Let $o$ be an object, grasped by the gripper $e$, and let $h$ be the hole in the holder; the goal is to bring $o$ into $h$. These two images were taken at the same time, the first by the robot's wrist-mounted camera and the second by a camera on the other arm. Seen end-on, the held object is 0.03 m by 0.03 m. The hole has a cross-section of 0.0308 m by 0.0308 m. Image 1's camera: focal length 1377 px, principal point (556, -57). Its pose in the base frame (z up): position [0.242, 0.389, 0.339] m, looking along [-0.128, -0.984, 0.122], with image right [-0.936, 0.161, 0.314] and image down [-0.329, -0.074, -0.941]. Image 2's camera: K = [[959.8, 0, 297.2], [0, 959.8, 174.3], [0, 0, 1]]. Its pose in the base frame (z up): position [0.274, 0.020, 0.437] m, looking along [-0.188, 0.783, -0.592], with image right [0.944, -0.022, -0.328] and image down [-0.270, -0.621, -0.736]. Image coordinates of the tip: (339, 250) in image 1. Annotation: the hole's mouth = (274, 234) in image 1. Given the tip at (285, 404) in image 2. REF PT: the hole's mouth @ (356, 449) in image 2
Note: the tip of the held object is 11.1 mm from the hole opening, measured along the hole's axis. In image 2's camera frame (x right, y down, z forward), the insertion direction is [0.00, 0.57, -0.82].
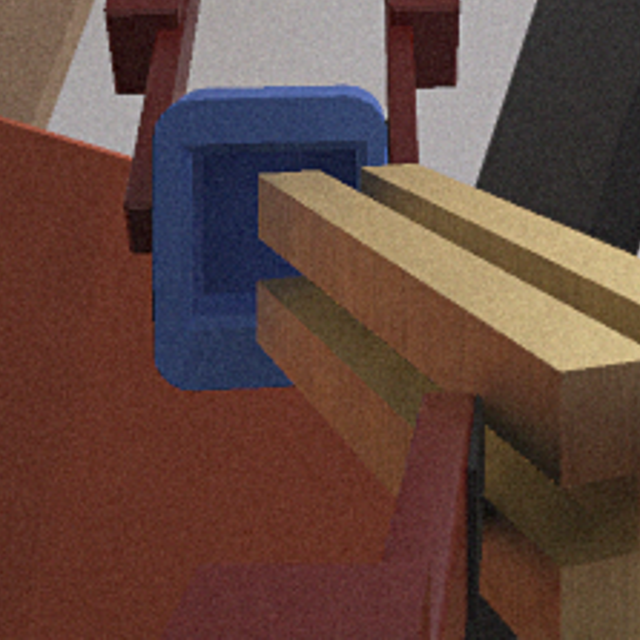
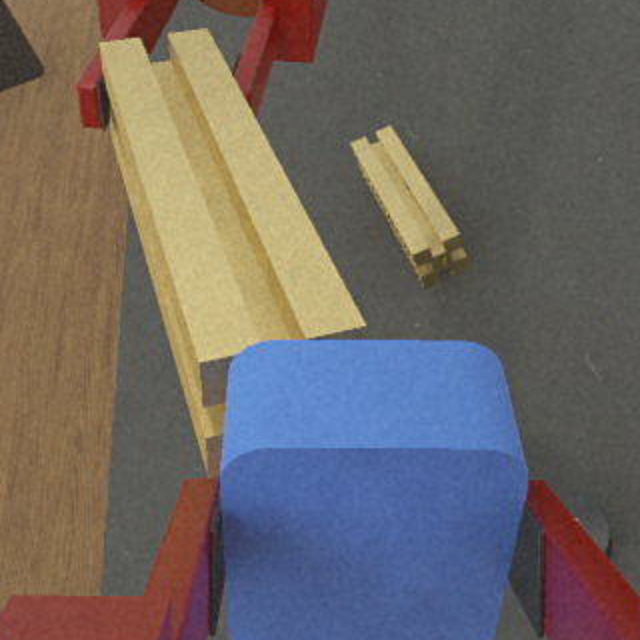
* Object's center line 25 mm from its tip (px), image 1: (382, 281)
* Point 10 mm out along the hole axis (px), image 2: (353, 404)
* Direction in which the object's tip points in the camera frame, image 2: [0.30, 0.54, -0.79]
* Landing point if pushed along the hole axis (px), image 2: (284, 453)
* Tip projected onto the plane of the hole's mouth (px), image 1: (340, 238)

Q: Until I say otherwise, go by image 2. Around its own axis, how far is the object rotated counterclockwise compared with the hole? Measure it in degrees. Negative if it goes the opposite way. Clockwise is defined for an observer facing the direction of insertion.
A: 0

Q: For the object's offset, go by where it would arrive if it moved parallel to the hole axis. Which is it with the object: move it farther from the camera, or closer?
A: Move it closer to the camera, 1 mm.

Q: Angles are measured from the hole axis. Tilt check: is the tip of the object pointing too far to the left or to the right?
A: right
